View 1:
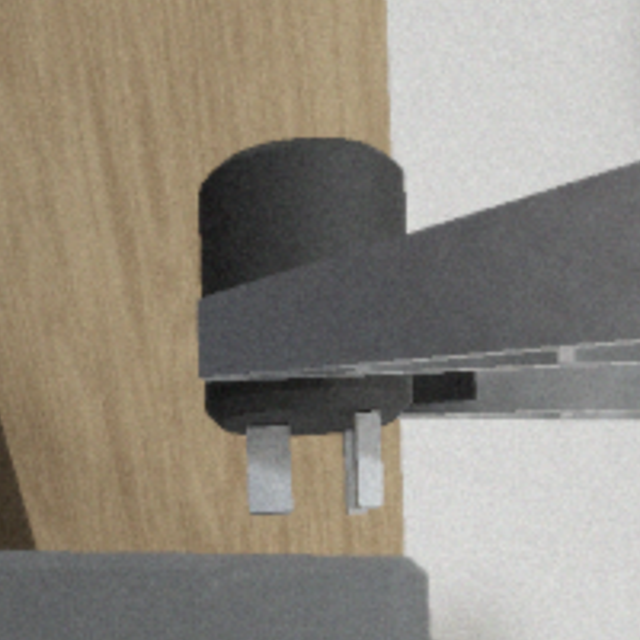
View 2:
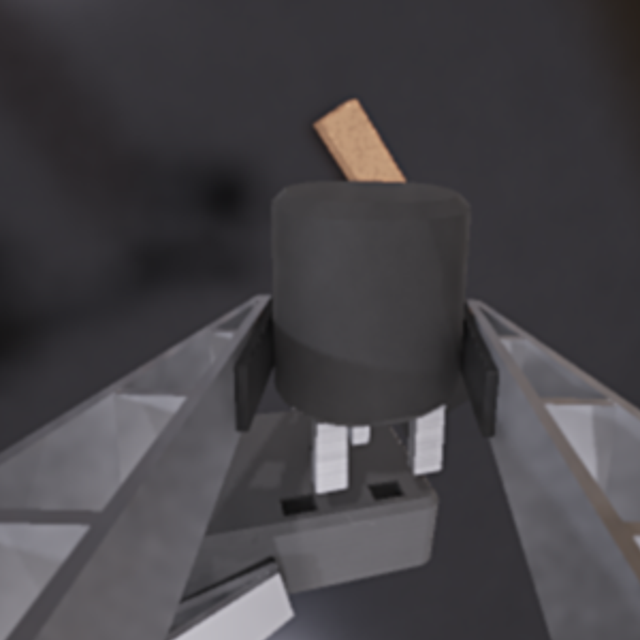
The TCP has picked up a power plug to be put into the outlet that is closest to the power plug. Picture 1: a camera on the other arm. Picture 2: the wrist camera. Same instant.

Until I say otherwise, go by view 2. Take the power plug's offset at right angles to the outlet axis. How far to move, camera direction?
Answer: 8 mm away from the camera.

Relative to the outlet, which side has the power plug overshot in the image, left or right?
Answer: Right

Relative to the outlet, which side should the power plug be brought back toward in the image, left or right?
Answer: Left

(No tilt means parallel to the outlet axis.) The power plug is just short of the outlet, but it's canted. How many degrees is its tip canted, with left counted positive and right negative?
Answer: -4°

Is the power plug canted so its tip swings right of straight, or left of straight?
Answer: Right

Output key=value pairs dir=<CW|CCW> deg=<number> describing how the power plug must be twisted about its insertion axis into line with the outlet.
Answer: dir=CCW deg=2

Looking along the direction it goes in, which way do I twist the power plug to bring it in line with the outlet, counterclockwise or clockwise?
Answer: Twist it 2° counterclockwise.
